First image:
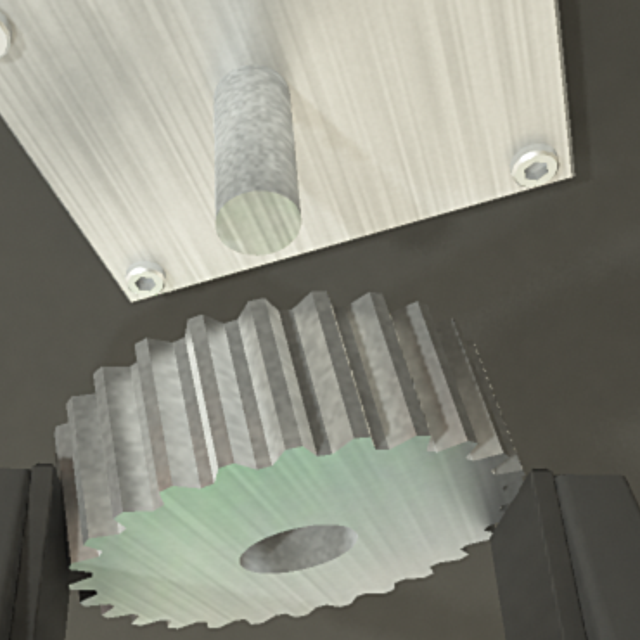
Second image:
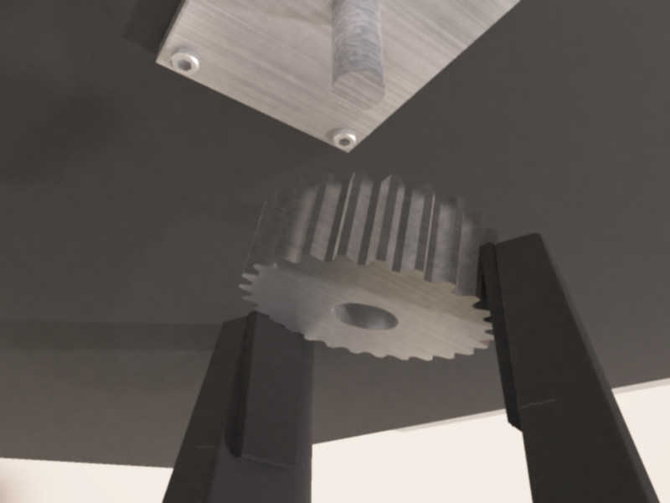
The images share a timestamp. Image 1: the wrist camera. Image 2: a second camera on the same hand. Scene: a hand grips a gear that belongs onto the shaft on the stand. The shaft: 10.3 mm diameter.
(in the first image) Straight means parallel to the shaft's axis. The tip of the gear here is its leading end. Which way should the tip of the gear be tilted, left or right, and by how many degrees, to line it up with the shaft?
Right, 9 degrees
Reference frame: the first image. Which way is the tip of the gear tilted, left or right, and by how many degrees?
Left, 9 degrees
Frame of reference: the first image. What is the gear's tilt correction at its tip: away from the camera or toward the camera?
The tip needs 6° away from the camera.
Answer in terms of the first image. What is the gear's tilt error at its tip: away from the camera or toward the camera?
The tip is off by 6° toward the camera.
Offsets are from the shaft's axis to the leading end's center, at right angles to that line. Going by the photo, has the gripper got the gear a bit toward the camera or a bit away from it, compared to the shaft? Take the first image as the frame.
A bit toward the camera, 4.4 mm.
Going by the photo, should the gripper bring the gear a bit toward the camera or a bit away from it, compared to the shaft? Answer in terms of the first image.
A bit away from the camera, 4.4 mm.
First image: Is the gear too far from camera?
No
